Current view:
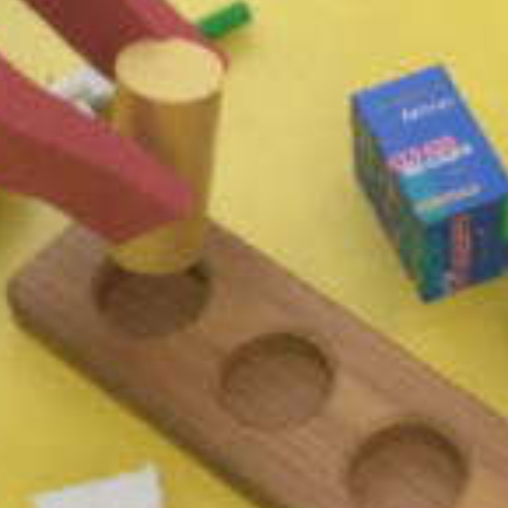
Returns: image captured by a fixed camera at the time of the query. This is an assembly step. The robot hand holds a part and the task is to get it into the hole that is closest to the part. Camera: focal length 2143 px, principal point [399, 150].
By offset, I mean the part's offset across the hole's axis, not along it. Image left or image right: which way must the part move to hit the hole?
Image left
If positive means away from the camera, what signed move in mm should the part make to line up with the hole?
-10 mm
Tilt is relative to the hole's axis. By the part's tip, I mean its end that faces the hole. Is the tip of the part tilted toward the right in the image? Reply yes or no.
no
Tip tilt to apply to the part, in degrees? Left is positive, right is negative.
-12.2°
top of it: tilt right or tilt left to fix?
left
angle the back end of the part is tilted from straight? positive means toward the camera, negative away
-12.8°
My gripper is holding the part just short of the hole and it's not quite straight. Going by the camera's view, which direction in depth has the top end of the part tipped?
Away from the camera
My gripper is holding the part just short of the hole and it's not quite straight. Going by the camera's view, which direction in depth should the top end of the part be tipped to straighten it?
Toward the camera
